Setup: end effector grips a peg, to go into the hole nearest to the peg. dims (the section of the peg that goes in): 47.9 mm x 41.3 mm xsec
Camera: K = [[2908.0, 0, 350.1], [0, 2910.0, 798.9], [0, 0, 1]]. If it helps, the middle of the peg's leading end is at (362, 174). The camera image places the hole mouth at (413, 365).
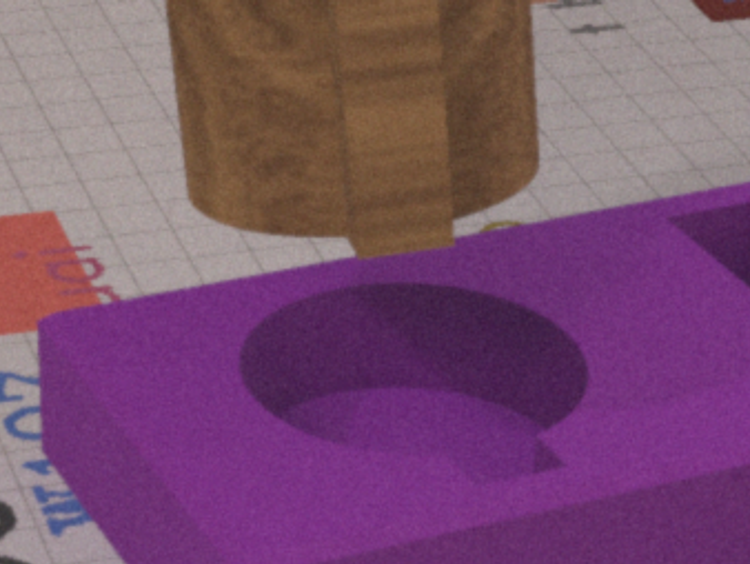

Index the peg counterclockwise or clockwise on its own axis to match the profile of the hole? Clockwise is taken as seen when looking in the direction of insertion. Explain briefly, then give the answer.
Across its lower end, its midline runs from (190, 198) to (533, 150)
Matched to the hole, that would run from (202, 212) to (517, 137)
So it's rolled about 15° clockwise
So: Counterclockwise
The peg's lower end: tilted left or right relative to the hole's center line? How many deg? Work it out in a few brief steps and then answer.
Lower end at (362, 174)
10 mm back along its center line: (355, 90)
If it were straight, that would be at (366, 93)
The difference has a component of 10.6 px left
At about 8.71 px/mm, that's 10.6 / 8.71 = 1.2 mm
Its tail end leans asin(1.2 / 10) = 7° that way, so its lower end points right
So: 7° right
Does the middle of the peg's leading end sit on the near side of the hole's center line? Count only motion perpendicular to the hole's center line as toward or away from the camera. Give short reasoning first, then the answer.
Lower end at (362, 174), hole at (413, 365)
Gap along the axis ≈ 23.3 mm
Pushed straight in, it lands at (355, 350)
Its miss has a component of 11.5 px to the far side
Scale that way ≈ 4.04 px/mm
Offset = 11.5 / 4.04 = 2.8 mm
So: No
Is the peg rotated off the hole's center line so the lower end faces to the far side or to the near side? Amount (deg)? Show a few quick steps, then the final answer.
Lower end at (362, 174)
10 mm back along its center line: (355, 90)
If it were straight, that would be at (366, 93)
The difference has a component of 4.0 px to the far side
At about 3.64 px/mm, that's 4.0 / 3.64 = 1.1 mm
Its tail end leans asin(1.1 / 10) = 6° that way, so its lower end points to the near side
So: 6° to the near side
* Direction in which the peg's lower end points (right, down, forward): [0.08, 0.85, 0.51]
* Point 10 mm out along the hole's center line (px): (417, 290)
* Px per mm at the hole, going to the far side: 4.1
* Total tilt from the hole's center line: 9°
